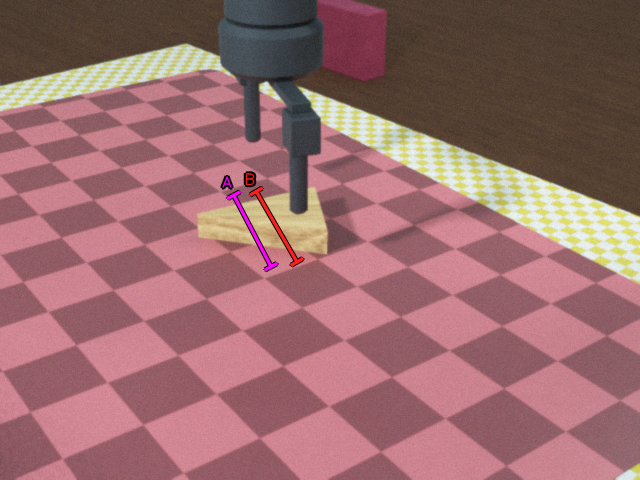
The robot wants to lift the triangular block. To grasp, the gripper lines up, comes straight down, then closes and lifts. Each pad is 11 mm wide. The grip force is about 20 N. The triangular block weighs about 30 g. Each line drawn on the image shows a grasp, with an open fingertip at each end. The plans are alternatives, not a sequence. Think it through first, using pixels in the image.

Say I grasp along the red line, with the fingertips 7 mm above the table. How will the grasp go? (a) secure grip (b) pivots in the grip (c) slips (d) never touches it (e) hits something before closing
Open fingertips: [256, 191] and [297, 261]
Way in: clear.
The fingers overlap it by 11 mm from their tips.
Width at the pads: 43 mm
Once gripped, the pads press on it about 20° from head-on.
Weight: about 30 g
Center of mass: [280, 221], 4 mm horizontally from the middle of where it's gripped
The pads can hold that.
Answer: a

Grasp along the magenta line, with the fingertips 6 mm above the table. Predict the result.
Open fingertips: [233, 195] and [271, 266]
Way in: clear.
The fingers overlap it by 12 mm from their tips.
Width at the pads: 29 mm
Once gripped, the pads press on it about 20° from head-on.
Weight: about 30 g
Center of mass: [280, 221], 20 mm horizontally from the middle of where it's gripped
The pads can hold that.
Answer: It's held firmly, and lifts cleanly.
